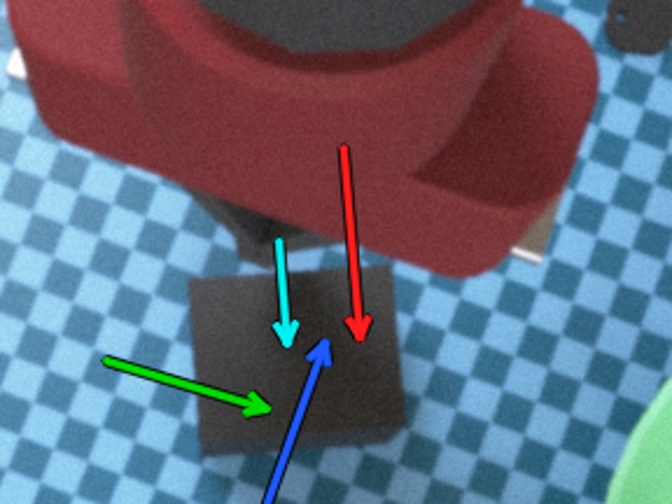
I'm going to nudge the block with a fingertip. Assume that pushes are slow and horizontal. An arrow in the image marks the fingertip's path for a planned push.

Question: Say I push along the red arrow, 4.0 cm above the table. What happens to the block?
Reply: It slides, and turns clockwise by about 35° (seen from above).
